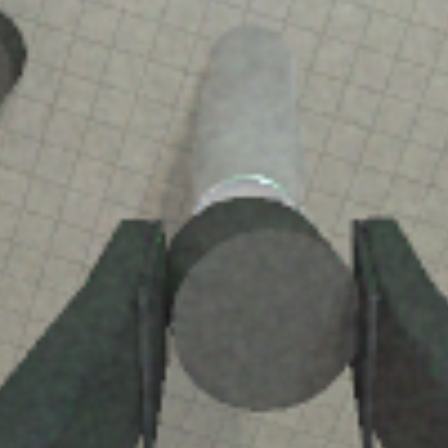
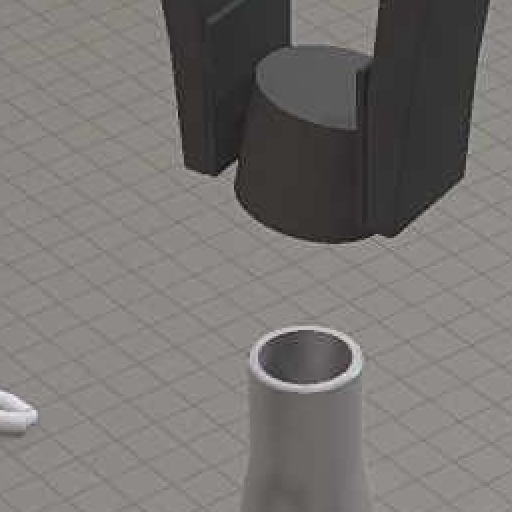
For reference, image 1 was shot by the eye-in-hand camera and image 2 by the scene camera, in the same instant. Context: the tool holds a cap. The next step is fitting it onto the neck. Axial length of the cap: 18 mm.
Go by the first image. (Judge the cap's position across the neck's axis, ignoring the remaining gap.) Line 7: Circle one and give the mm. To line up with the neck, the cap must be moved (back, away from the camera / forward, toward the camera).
Back, away from the camera, 2.4 mm
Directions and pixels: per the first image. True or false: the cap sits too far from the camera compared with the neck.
False
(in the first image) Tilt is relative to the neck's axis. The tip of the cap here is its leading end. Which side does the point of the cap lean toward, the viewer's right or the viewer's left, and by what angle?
The viewer's left, 8°
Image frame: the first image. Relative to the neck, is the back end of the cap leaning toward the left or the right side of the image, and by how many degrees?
Toward the right side, 8 degrees
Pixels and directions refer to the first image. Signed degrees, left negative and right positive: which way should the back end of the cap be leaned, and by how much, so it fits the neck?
-8°
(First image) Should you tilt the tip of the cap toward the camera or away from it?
toward
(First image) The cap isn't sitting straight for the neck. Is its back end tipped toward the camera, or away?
Toward
